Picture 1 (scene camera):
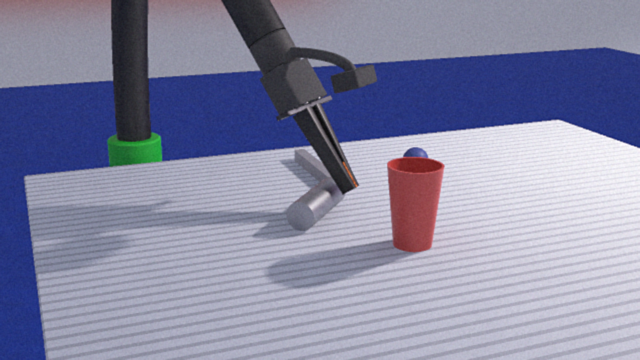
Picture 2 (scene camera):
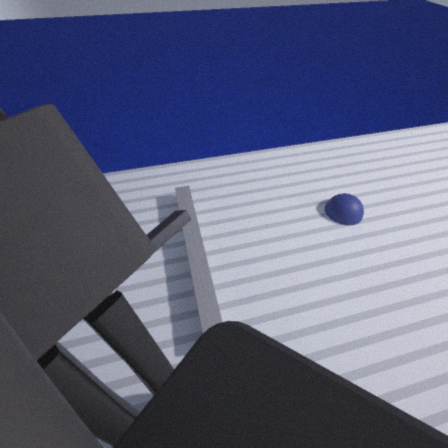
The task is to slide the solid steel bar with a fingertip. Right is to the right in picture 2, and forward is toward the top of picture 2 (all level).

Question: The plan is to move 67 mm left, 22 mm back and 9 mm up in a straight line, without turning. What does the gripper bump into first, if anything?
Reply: The steel rod
